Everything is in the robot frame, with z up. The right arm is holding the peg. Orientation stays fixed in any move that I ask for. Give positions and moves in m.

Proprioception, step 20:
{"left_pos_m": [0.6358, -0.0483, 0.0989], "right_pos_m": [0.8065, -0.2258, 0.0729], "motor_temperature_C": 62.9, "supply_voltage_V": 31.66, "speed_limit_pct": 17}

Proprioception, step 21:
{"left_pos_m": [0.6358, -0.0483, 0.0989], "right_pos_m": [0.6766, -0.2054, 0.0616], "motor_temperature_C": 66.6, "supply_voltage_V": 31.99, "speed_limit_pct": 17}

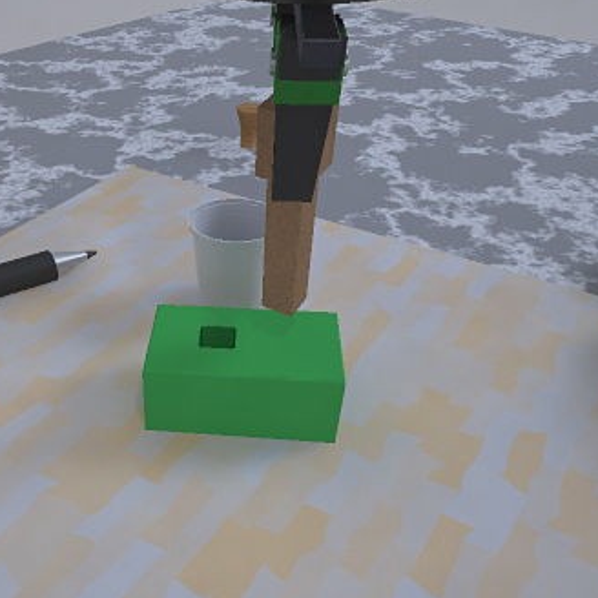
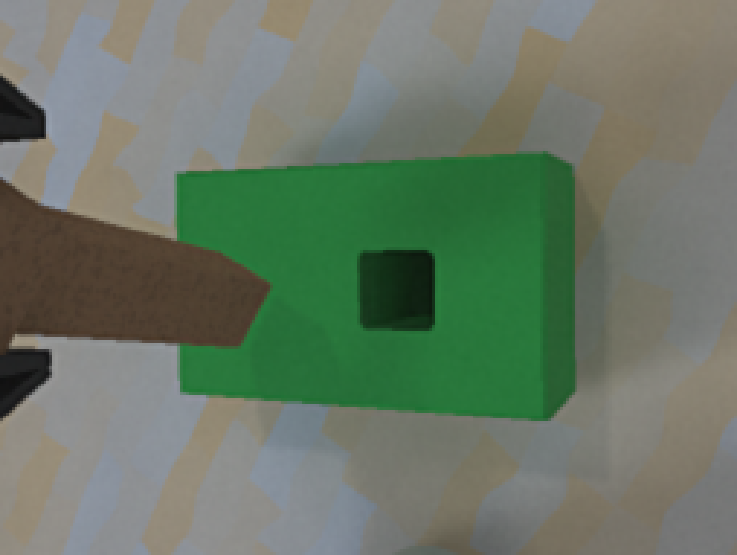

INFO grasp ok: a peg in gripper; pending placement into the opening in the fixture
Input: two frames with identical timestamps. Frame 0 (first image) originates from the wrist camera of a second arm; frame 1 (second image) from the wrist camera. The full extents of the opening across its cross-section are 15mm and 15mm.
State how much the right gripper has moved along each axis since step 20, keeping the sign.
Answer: [-0.1299, 0.0204, -0.0113]
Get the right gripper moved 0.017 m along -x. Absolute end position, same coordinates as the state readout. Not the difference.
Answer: [0.6596, -0.2054, 0.0616]
